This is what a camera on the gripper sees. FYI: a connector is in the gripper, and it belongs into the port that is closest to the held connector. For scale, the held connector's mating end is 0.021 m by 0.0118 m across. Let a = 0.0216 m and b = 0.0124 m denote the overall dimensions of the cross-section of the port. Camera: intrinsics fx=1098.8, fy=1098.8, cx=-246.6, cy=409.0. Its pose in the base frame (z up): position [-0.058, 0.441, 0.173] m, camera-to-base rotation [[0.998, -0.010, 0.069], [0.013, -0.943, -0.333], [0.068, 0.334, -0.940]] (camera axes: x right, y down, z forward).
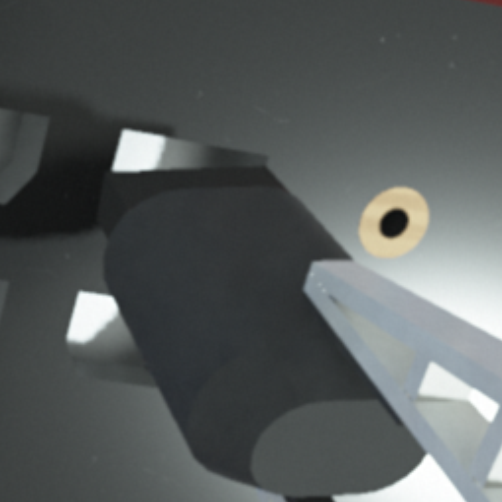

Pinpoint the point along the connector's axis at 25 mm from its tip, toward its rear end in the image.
[242, 304]
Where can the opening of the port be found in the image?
[184, 187]
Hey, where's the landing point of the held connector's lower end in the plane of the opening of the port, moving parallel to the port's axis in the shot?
[153, 200]
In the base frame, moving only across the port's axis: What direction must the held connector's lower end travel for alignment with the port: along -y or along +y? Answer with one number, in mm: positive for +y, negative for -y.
+1.7
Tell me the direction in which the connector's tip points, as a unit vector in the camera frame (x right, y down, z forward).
[0.00, -0.59, 0.80]
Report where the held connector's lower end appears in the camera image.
[176, 208]
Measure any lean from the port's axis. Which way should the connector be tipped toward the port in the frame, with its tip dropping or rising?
dropping
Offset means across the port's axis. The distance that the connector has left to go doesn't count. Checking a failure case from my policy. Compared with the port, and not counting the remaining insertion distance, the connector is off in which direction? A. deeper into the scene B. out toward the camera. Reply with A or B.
B
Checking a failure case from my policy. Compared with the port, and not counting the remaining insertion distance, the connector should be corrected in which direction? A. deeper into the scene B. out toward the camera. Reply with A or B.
A
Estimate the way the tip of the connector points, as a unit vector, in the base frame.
[0.06, 0.29, -0.95]
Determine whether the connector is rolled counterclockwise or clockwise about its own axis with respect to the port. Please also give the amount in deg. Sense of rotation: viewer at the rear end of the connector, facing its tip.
12° counterclockwise
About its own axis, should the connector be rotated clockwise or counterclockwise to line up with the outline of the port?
clockwise
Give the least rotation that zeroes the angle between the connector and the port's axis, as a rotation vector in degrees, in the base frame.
[-17, 4, 0]
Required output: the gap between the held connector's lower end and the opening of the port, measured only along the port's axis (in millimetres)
7.4
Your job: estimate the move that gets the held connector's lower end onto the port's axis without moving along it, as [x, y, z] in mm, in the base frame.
[4.2, 1.7, 0.0]
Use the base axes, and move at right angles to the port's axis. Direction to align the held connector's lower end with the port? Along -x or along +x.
+x
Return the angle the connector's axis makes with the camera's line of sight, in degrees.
33
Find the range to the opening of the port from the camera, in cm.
16.9 cm
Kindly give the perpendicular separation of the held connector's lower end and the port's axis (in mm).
4.5
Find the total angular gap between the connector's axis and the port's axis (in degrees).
17
